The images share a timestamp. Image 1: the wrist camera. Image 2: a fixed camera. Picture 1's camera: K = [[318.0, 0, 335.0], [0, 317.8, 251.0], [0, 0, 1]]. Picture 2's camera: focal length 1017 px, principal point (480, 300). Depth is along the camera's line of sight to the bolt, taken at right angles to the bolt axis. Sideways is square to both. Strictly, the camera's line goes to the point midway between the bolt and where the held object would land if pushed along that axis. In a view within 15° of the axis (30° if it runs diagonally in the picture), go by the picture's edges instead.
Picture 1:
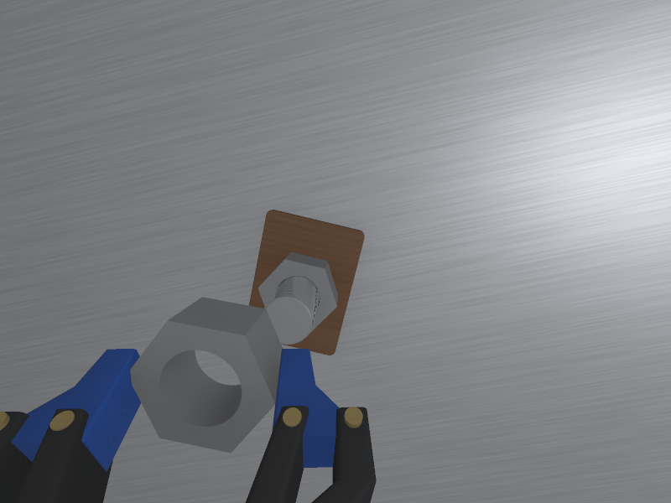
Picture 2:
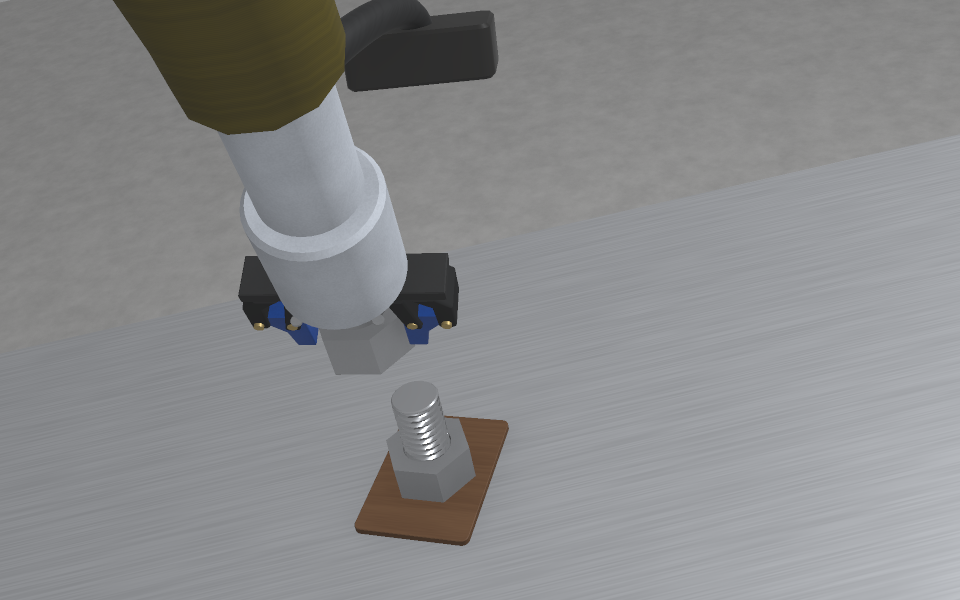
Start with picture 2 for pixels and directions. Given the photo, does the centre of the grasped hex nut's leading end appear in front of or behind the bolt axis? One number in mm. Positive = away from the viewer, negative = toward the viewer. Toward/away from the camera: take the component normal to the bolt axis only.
5.5

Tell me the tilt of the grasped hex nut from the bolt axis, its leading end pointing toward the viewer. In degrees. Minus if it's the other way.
1

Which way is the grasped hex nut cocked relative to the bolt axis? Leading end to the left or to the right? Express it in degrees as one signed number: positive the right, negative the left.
2

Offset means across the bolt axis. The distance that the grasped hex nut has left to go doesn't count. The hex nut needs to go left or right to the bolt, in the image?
Right

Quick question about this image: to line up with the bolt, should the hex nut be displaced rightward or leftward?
It should be displaced rightward.

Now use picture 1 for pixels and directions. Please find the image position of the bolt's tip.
(286, 321)

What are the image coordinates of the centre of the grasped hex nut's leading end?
(228, 353)

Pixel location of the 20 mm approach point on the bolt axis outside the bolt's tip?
(276, 342)

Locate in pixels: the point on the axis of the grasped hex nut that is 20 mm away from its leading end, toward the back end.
(200, 388)

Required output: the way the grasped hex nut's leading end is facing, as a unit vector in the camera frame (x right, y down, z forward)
[0.07, -0.19, 0.98]

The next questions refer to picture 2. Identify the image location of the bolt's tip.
(414, 396)

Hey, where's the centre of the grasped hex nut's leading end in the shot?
(370, 347)

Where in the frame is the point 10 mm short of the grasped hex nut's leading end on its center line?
(364, 330)

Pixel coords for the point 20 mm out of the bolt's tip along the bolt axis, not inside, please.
(405, 364)

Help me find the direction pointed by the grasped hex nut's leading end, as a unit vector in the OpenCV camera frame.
[0.20, 0.79, 0.58]

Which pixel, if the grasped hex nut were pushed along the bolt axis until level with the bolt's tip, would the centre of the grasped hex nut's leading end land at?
(384, 396)

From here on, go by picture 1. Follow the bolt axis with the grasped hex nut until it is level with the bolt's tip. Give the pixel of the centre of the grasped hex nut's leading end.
(254, 318)
